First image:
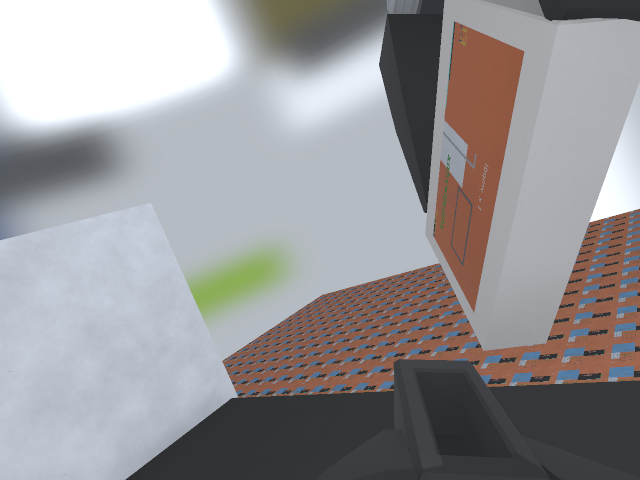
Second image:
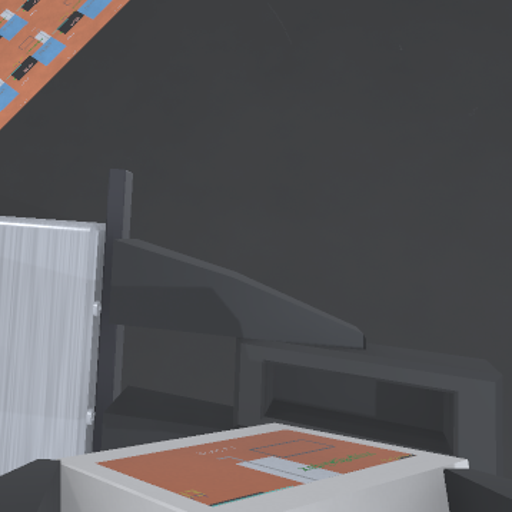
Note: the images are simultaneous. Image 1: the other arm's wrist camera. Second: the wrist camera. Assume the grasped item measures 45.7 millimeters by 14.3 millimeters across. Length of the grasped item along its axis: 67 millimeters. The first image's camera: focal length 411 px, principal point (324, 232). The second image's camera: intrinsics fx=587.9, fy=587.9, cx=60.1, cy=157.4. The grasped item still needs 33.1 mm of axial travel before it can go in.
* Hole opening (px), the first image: (454, 403)
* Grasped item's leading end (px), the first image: (475, 280)
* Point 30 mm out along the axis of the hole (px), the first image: (454, 293)
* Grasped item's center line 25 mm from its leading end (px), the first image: (489, 201)
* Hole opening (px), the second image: (353, 406)
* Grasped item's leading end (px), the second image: (362, 473)
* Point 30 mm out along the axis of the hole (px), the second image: (352, 439)
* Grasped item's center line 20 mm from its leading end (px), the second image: (305, 487)
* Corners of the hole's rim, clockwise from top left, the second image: (265, 363), (454, 394), (454, 456), (263, 417)
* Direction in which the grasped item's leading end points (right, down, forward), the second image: [0.85, 0.12, 0.51]
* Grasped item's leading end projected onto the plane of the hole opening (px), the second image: (361, 430)
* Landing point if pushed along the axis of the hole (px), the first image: (474, 400)
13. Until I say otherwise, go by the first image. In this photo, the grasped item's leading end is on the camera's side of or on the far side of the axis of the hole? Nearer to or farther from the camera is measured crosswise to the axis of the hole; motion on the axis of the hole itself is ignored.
Far side
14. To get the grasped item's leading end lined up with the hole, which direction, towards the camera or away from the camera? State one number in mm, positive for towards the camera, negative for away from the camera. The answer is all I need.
4
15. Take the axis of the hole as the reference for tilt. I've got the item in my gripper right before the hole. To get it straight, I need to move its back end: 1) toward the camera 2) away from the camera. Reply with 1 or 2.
2
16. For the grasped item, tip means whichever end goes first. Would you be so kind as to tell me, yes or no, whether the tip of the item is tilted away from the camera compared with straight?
Yes
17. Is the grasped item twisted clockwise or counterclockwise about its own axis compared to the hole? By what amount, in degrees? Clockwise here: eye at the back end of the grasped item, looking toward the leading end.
9° counterclockwise
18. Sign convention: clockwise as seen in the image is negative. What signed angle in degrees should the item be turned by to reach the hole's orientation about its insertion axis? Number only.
-9
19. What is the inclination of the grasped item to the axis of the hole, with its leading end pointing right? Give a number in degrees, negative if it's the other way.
-7
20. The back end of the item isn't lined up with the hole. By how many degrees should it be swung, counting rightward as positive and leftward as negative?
-7°
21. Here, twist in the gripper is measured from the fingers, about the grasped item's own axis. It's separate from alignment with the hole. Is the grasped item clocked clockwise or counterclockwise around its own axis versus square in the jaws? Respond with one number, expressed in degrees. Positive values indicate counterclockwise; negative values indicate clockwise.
1
